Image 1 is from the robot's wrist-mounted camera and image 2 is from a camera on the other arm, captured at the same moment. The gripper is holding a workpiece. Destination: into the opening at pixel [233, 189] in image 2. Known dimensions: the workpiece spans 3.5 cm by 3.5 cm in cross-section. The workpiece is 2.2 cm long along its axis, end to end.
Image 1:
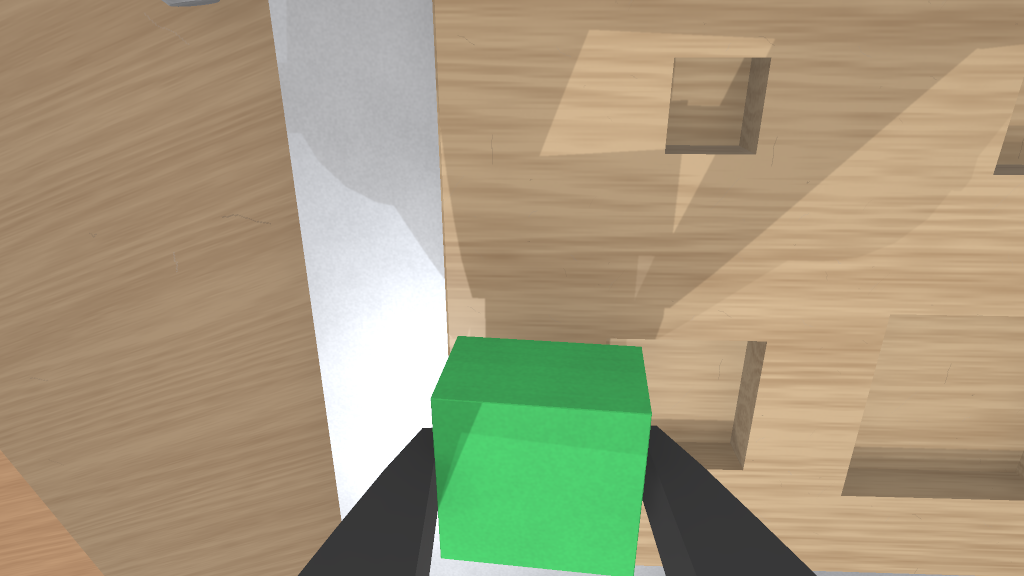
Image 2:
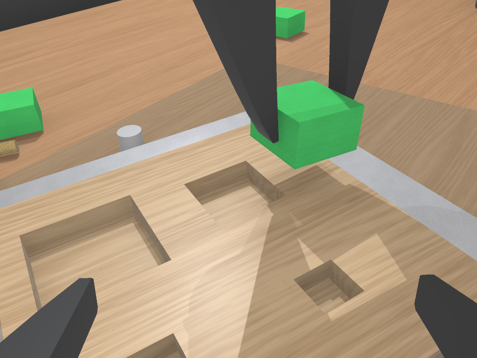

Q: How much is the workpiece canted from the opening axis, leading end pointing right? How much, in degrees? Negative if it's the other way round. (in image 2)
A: -4

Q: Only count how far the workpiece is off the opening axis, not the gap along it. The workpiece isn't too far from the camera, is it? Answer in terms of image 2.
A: Yes, it is.

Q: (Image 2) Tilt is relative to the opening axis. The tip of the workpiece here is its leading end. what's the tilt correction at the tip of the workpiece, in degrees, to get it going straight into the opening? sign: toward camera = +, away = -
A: -3°

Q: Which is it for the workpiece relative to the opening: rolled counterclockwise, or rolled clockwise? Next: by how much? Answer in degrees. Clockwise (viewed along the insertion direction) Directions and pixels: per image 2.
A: 0 deg
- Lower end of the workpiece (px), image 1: (546, 417)
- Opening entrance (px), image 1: (677, 407)
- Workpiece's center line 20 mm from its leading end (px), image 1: (537, 485)
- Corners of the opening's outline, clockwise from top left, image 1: (606, 338), (767, 341), (743, 470), (597, 466)
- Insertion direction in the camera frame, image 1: [0.04, -0.39, 0.92]
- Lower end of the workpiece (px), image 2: (301, 142)
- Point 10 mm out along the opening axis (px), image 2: (232, 173)
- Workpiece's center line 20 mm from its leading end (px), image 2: (306, 102)
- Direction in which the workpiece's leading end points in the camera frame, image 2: [-0.02, 0.84, 0.54]
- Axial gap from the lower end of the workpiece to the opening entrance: 20.5 mm
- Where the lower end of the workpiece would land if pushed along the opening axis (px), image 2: (300, 178)
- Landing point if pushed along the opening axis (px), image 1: (544, 365)
